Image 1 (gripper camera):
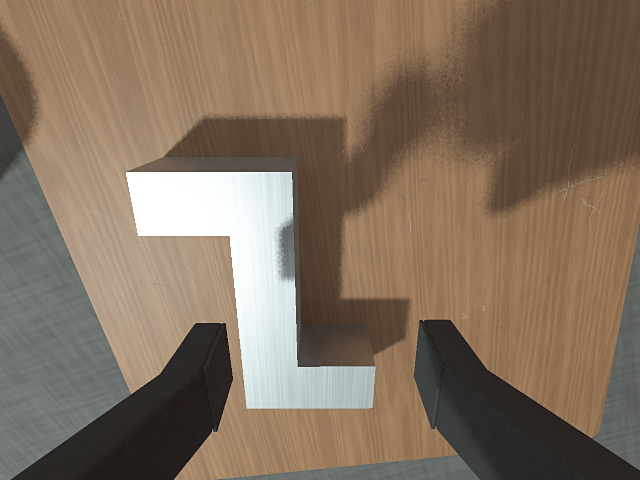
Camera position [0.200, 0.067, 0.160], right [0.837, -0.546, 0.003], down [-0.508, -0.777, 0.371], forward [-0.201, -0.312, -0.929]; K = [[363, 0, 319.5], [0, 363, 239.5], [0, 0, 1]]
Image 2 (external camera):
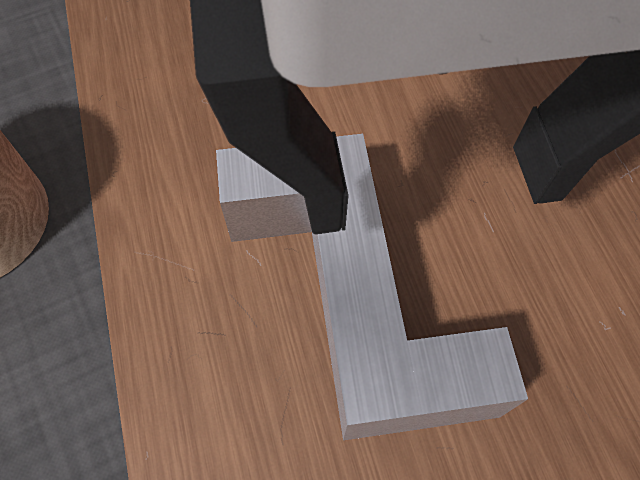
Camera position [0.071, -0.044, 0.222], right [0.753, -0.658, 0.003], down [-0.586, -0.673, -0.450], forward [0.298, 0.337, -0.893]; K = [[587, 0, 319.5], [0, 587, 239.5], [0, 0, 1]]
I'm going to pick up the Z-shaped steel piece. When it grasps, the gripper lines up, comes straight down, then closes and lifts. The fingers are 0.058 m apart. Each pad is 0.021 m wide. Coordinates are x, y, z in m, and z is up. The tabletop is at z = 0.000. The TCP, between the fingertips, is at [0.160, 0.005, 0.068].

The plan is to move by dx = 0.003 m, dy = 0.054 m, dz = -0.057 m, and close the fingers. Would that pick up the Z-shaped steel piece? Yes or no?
No

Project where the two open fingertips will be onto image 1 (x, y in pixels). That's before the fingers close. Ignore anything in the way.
[184, 168] and [326, 166]

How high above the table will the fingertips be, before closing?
0.010 m

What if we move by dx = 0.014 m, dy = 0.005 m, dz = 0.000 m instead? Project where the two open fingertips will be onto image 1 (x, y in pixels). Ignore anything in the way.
[257, 319] and [451, 316]

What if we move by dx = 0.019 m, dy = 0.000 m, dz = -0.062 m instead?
[293, 244] and [420, 242]
